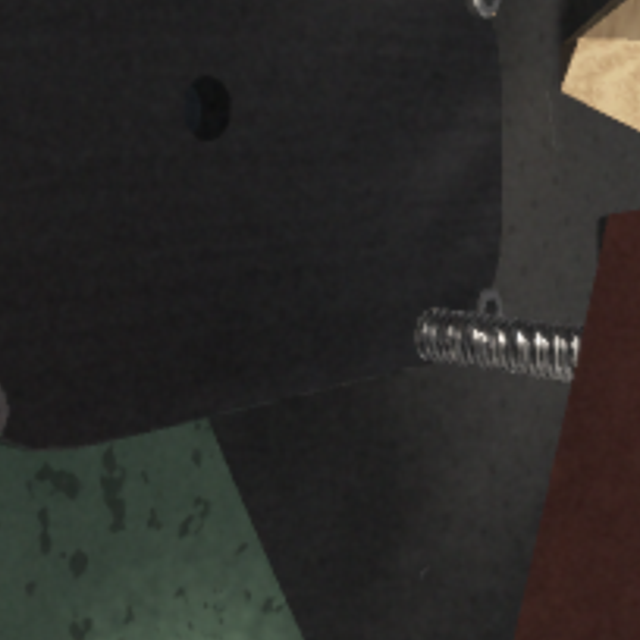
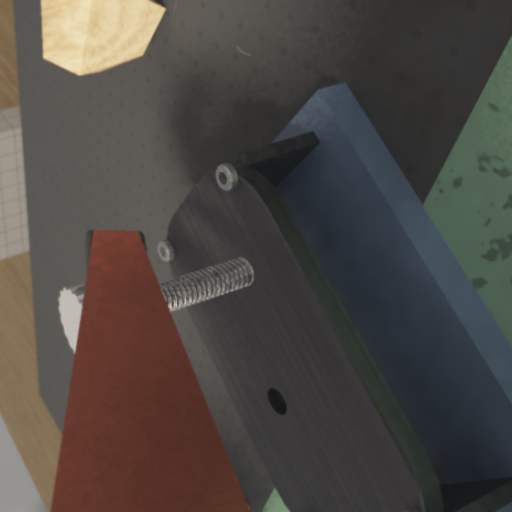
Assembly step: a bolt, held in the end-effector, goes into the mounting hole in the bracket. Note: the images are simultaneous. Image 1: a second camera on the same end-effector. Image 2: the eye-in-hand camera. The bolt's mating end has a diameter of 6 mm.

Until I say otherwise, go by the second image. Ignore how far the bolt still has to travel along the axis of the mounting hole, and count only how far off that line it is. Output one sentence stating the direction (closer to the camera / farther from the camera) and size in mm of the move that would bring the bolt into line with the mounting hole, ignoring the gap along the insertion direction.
Move it 22.4 mm farther from the camera.
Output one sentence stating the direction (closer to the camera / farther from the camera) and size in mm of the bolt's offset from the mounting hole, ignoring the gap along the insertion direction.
The bolt is 22.4 mm closer to the camera.
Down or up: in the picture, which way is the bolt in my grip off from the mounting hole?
up
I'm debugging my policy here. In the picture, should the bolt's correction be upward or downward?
Downward
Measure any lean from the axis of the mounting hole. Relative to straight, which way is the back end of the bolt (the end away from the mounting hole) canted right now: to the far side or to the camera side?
Camera side
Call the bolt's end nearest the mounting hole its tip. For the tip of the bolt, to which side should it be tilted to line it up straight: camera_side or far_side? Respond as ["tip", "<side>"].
["tip", "camera_side"]
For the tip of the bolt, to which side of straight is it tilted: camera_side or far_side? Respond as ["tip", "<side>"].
["tip", "far_side"]
